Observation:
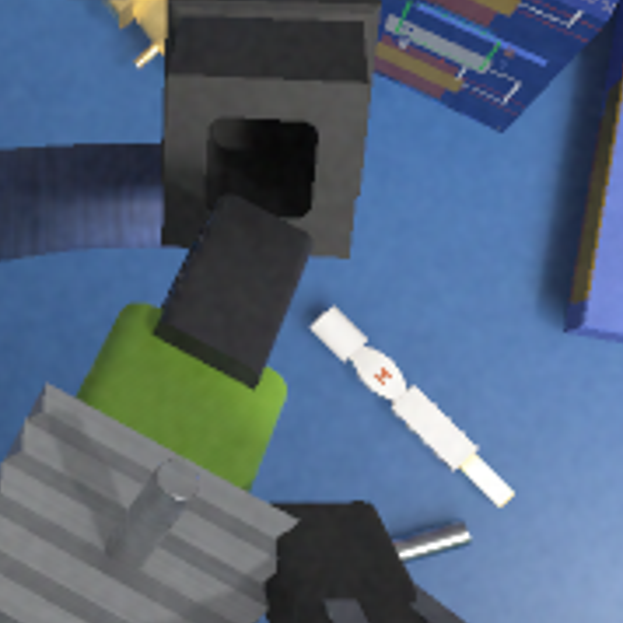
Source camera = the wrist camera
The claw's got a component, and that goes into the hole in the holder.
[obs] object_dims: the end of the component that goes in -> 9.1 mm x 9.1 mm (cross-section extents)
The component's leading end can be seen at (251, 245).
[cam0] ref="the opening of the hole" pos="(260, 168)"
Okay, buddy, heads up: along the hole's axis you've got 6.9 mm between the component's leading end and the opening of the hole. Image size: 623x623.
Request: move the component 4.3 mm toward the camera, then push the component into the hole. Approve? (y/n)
No. Tilt the component's tail end 13 degrees right and 12 degrees toward the camera, pivoting on its tip. Roll it 23 degrees counterclockwise, as seen from its tail end. Then make that move, and guide it straight in.
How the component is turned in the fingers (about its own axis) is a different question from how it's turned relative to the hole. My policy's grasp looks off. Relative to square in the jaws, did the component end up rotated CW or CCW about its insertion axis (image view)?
CW
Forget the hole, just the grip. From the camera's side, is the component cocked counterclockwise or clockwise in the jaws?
clockwise
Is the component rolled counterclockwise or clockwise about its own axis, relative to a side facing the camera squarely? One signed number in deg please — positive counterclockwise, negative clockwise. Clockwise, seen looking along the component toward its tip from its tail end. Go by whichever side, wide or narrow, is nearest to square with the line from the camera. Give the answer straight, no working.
-6
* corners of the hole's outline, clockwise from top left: (208, 116), (319, 121), (310, 219), (203, 212)
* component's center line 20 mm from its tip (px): (181, 400)
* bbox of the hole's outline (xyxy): [203, 116, 319, 219]
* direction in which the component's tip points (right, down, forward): [0.40, -0.62, 0.67]
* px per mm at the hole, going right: 11.2
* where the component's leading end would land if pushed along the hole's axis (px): (253, 210)
